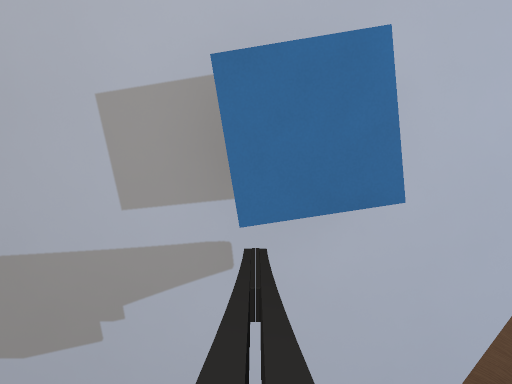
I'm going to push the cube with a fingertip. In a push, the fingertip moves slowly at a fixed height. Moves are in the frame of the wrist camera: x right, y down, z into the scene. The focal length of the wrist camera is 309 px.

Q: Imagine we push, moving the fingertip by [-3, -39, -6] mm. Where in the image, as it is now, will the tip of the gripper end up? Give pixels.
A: [249, 177]

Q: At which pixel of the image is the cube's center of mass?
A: [299, 133]

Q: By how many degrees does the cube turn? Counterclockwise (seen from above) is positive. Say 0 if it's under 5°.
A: -19

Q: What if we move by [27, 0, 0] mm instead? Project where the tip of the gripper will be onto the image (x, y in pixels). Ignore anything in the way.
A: [314, 261]
